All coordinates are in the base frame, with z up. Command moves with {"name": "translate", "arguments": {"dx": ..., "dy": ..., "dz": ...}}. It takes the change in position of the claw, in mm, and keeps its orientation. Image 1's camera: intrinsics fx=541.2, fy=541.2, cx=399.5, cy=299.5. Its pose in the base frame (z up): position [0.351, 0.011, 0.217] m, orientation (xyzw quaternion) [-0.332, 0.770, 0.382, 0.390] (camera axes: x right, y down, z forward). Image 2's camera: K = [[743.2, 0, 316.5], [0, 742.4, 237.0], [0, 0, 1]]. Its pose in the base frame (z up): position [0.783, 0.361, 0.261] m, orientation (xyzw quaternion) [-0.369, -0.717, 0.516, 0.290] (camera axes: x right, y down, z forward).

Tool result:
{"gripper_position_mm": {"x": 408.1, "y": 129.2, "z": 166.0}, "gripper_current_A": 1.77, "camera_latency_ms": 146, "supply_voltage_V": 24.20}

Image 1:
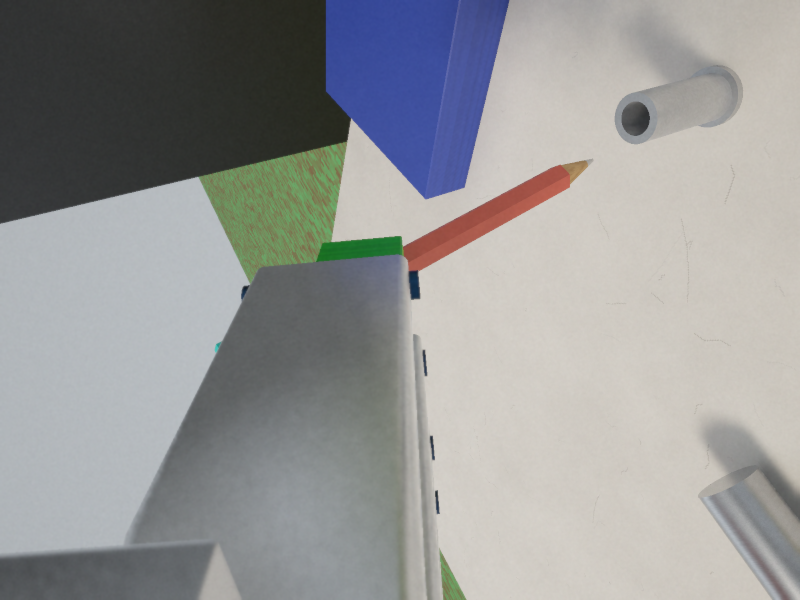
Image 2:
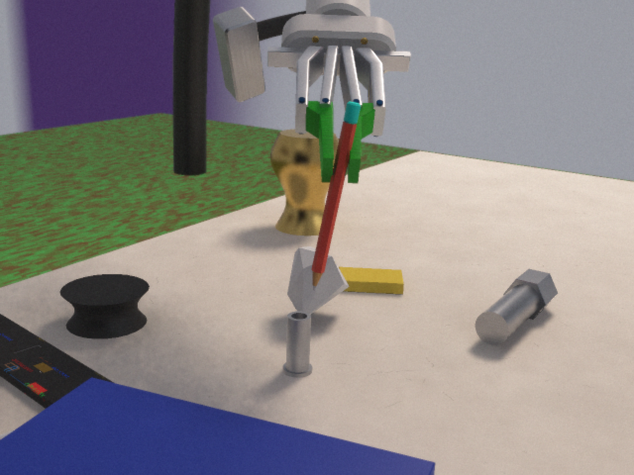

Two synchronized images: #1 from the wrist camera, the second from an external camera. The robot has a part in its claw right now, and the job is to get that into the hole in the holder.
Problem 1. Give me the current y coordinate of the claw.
129.2 mm
